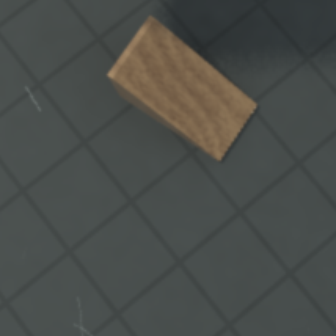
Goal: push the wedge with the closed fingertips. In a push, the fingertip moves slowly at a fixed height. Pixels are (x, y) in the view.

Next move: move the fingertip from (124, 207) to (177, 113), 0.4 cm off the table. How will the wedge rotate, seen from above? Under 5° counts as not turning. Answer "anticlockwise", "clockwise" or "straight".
anticlockwise
